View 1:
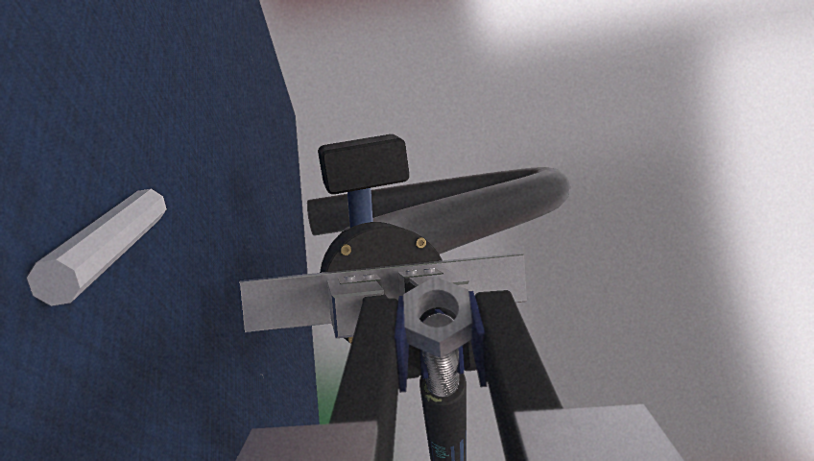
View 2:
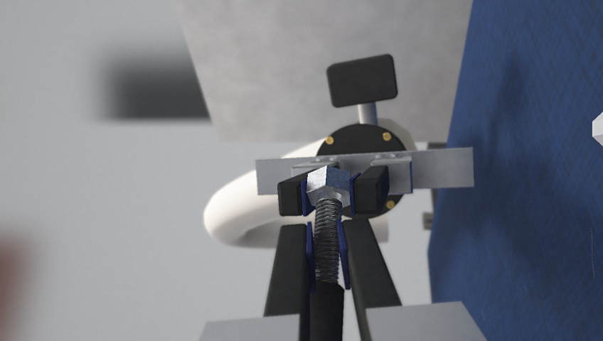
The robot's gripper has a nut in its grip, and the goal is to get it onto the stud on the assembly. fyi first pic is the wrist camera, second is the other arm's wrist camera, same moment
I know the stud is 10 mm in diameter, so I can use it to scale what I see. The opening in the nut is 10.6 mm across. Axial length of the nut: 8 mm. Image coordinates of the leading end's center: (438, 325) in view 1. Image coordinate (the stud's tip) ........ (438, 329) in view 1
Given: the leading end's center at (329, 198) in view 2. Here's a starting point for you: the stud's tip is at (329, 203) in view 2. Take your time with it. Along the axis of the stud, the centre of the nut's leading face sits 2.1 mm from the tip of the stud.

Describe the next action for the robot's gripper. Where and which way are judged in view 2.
It's lined up and straight, so slide it straight on.

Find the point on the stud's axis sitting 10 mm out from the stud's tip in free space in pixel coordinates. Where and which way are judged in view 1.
(437, 309)

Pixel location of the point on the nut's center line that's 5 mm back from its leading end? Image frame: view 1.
(437, 315)

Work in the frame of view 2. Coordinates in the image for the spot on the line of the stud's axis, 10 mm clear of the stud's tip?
(330, 181)

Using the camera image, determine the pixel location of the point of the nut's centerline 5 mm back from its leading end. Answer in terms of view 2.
(330, 187)

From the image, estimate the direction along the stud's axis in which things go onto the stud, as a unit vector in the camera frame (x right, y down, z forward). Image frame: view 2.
[-0.09, 0.82, -0.57]

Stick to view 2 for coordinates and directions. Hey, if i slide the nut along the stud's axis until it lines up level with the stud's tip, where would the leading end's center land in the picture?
(329, 203)

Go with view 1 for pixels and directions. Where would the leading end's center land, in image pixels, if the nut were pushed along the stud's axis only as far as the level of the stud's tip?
(438, 329)
